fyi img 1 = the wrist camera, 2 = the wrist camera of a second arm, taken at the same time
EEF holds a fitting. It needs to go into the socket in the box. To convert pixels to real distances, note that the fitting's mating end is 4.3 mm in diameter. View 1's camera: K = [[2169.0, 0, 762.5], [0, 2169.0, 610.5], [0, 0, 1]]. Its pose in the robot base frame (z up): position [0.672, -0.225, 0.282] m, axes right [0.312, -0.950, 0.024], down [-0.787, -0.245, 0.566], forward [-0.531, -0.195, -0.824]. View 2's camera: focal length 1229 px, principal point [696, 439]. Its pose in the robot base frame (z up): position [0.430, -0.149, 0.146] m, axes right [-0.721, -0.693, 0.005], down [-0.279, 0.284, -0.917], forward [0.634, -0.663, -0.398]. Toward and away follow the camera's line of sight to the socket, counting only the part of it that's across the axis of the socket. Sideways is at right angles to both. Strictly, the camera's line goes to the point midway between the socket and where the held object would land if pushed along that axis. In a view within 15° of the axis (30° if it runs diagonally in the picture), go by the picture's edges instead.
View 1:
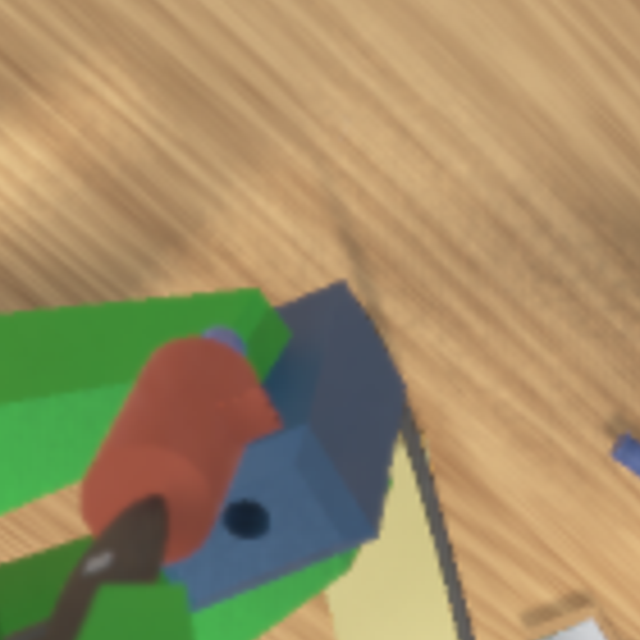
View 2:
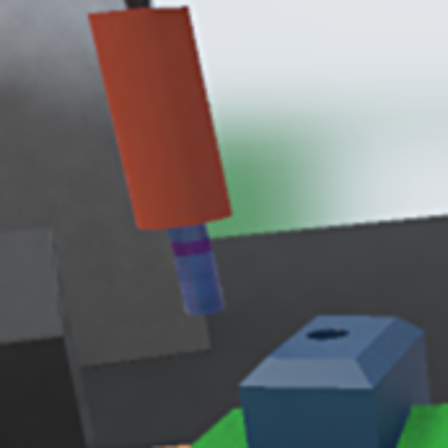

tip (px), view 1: [222, 348]
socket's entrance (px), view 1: [246, 520]
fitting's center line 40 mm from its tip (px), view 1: [131, 539]
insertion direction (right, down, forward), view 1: [-0.05, -0.55, 0.83]
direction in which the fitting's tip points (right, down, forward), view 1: [-0.05, -0.47, 0.88]
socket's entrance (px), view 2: [327, 333]
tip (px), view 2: [205, 310]
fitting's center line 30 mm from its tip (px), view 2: [147, 47]
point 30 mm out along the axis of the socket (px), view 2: [296, 56]
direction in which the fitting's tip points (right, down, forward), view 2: [0.08, 0.94, 0.33]
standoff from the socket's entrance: 0.3 mm
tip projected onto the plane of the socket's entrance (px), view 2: [206, 313]
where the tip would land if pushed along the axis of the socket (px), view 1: [222, 346]
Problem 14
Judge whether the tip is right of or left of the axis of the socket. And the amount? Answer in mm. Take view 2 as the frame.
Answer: left, 13.0 mm
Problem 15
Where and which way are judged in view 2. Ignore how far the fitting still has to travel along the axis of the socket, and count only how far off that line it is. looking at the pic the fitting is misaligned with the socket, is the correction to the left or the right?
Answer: to the right
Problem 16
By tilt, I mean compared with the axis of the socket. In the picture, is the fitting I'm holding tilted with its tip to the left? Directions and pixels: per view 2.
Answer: No
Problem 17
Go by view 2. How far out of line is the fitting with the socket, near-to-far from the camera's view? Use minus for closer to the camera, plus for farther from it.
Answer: +13.6 mm
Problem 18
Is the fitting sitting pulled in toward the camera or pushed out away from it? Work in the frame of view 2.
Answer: Pushed out away from the camera, 13.6 mm.
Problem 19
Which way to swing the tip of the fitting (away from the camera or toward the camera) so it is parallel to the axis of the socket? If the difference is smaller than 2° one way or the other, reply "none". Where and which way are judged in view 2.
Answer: away
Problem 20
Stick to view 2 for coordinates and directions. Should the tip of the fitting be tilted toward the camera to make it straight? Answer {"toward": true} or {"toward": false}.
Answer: {"toward": false}
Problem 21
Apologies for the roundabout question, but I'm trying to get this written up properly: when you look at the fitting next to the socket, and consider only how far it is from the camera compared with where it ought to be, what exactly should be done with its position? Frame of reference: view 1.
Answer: Move it farther from the camera
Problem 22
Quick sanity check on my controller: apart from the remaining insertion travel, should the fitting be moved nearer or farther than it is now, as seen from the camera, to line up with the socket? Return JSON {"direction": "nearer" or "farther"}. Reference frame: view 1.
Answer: {"direction": "farther"}
